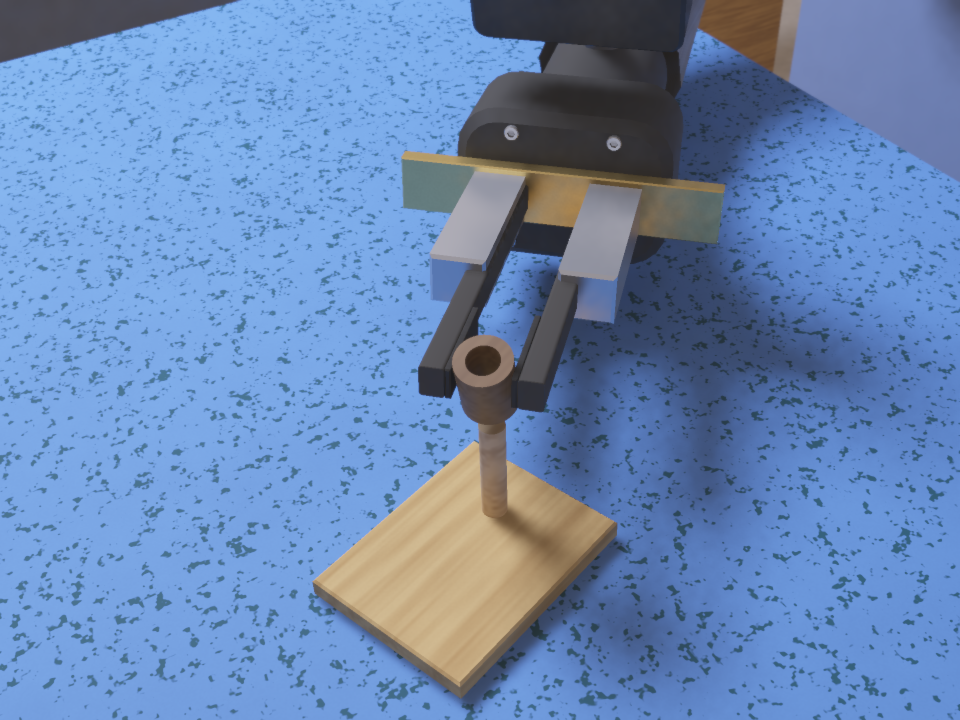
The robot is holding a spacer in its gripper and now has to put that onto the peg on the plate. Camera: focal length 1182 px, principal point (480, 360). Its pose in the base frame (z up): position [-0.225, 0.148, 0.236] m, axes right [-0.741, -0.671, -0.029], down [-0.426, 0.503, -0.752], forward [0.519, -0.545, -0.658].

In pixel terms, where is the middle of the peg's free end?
(491, 424)

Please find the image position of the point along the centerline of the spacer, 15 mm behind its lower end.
(484, 370)

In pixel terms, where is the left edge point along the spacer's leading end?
(461, 402)

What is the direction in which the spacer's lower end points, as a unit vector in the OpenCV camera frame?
[0.11, 0.54, 0.84]

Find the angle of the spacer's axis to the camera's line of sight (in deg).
31°

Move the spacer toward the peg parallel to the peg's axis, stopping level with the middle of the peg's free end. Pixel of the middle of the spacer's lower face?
(491, 426)

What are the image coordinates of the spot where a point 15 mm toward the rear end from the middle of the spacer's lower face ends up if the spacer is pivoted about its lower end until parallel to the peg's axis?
(489, 358)

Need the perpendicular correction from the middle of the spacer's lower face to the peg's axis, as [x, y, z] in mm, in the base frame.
[0.5, -0.7, 0.0]

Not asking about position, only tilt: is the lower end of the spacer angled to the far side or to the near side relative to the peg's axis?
Far side

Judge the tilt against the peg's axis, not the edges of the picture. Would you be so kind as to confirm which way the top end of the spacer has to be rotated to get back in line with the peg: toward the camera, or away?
Away

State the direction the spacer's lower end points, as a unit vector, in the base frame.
[0.13, -0.26, -0.96]

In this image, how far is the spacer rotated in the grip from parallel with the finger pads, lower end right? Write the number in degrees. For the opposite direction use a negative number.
1

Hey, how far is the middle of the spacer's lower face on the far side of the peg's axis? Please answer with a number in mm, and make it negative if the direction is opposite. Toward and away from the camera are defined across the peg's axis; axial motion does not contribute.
-0.9

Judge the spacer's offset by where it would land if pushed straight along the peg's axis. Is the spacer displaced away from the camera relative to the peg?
No

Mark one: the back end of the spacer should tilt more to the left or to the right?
right

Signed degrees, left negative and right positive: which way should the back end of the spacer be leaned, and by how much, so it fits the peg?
+5°

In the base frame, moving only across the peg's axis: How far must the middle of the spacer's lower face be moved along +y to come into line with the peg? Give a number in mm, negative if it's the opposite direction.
-0.7
